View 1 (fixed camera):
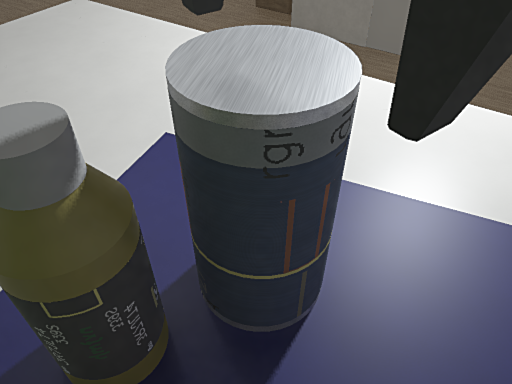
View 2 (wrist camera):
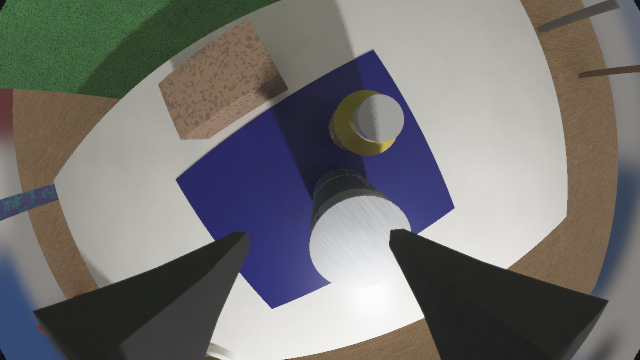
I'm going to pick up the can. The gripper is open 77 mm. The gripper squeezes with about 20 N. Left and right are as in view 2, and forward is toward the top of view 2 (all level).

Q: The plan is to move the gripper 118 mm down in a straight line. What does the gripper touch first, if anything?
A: The can
